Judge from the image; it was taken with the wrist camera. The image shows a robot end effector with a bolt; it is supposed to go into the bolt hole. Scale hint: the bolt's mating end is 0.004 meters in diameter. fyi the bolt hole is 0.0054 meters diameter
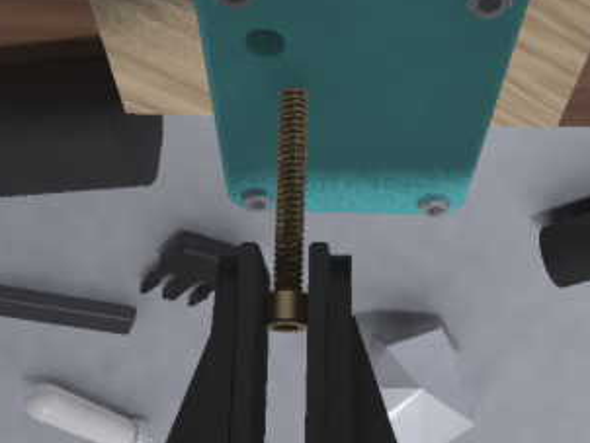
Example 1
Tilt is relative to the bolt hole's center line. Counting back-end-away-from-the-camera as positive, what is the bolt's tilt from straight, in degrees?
8 degrees

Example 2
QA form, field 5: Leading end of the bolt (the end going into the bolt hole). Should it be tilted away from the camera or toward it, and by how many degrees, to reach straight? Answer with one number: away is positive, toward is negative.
8°

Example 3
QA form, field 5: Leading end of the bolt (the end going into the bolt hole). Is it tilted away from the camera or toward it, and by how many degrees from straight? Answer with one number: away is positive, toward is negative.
-8°

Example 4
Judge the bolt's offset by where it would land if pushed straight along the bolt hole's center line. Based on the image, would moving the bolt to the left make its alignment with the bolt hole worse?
No

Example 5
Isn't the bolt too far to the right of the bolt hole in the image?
Yes

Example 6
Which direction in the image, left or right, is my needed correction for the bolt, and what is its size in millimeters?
Left, 4.3 mm

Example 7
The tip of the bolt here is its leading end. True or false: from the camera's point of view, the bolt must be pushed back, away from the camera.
False

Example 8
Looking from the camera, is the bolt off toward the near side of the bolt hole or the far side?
Far side
